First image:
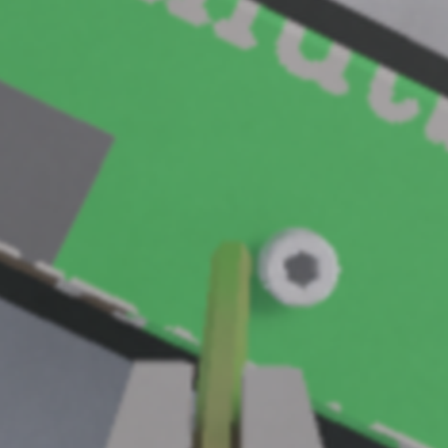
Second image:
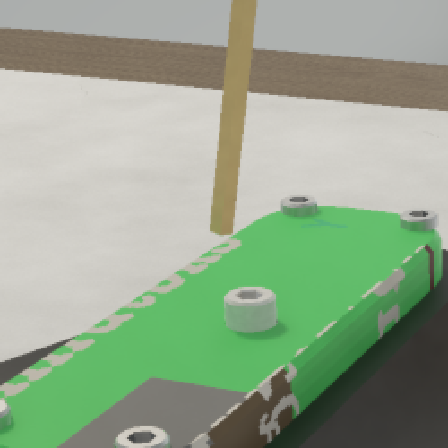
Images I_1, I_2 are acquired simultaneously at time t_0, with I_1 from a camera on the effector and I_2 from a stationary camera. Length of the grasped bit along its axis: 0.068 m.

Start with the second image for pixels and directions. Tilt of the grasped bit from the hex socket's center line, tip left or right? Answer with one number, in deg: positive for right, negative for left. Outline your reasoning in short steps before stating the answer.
Tip at (221, 230)
20 mm back along its center line: (236, 79)
If it were straight, that would be at (210, 71)
The difference has a component of 26.1 px right
At about 8.4 px/mm, that's 26.1 / 8.4 = 3.1 mm
Its rear end leans asin(3.1 / 20) = 9° that way, so its tip points left
Answer: -9

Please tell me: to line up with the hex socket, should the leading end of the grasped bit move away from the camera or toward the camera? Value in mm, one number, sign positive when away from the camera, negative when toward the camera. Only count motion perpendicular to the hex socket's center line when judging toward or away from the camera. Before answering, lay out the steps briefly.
Tip at (221, 230), hex socket at (249, 294)
Gap along the axis ≈ 11.8 mm
Pushed straight in, it lands at (227, 316)
Its miss has a component of 21.1 px toward the camera
Scale that way ≈ 2.76 px/mm
Offset = 21.1 / 2.76 = 7.6 mm
Answer: 7.6

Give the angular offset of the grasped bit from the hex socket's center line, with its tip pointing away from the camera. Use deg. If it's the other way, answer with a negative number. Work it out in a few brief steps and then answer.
If it were straight, the grasped bit would be seen about 72° from end-on
It's seen about 64° from end-on
Its rear end leans 72 - 64 = 8° toward the camera, so its tip points away from the camera
Answer: 8
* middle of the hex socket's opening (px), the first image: (301, 270)
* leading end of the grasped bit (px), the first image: (231, 255)
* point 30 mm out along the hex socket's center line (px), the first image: (354, 317)
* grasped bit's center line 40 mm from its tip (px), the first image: (218, 418)
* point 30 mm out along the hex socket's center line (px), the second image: (235, 71)
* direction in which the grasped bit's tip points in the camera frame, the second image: [-0.17, 0.82, 0.54]
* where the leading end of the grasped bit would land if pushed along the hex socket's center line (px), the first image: (217, 241)
